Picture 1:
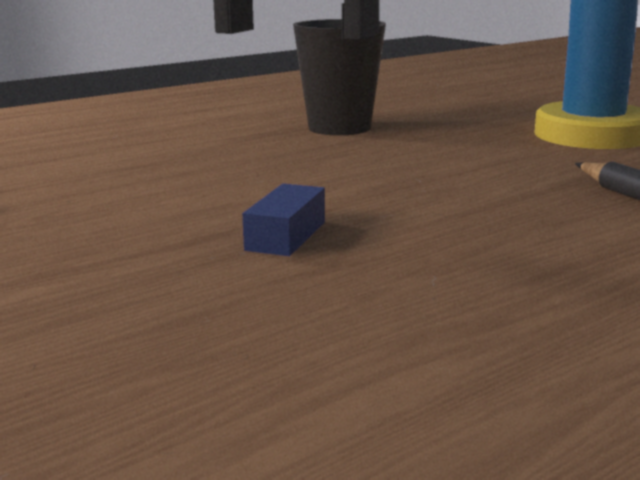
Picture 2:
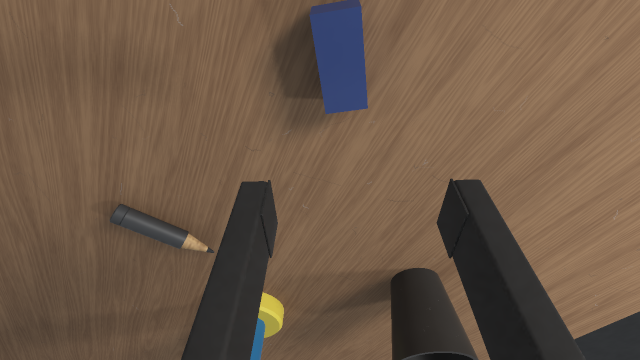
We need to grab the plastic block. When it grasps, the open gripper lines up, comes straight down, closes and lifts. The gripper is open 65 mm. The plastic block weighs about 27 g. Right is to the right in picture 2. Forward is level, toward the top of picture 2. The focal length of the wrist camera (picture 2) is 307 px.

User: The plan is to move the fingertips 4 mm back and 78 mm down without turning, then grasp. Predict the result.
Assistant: The fingers miss it, and close on air.
